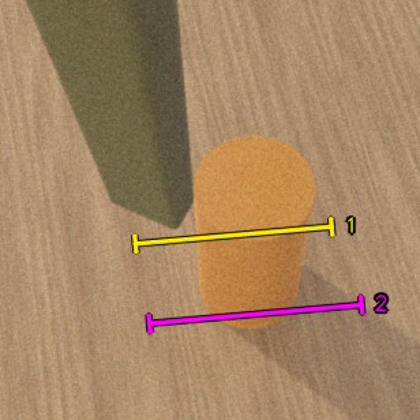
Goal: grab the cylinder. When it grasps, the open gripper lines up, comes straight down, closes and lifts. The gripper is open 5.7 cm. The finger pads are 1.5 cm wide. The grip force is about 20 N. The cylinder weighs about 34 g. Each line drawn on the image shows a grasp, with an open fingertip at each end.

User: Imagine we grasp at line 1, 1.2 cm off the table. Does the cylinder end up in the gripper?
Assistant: Yes
